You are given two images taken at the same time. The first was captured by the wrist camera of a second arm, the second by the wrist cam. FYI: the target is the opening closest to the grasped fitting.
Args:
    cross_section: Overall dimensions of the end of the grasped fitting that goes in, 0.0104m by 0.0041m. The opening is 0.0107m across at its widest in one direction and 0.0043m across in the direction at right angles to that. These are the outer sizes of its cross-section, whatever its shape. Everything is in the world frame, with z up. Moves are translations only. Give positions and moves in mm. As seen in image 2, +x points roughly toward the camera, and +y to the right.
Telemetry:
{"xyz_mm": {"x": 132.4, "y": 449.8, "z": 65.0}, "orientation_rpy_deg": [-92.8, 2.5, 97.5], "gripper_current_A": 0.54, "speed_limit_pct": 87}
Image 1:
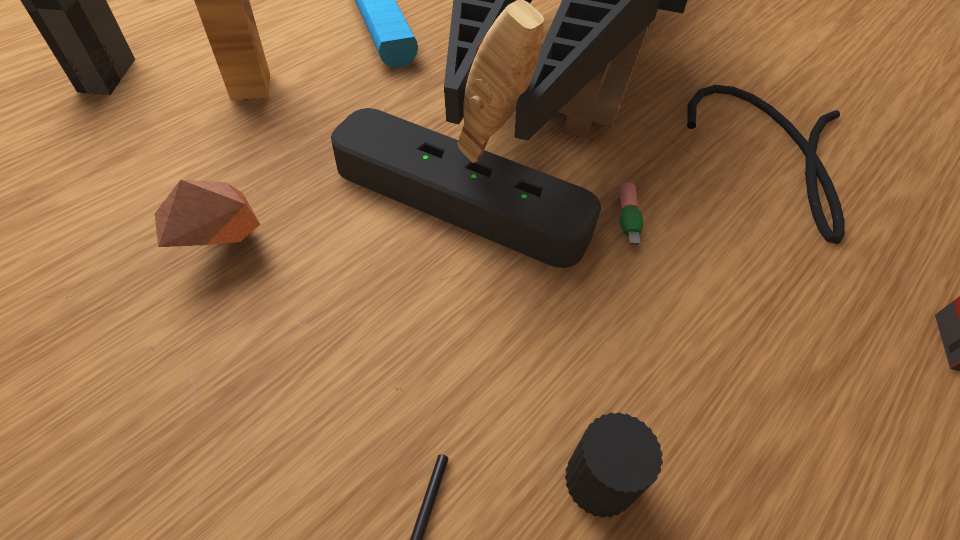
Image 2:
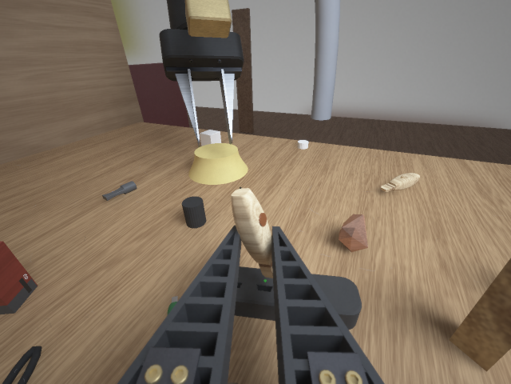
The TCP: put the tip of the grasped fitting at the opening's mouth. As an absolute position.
{"x": 135.8, "y": 446.1, "z": 56.7}
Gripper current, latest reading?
0.54 A
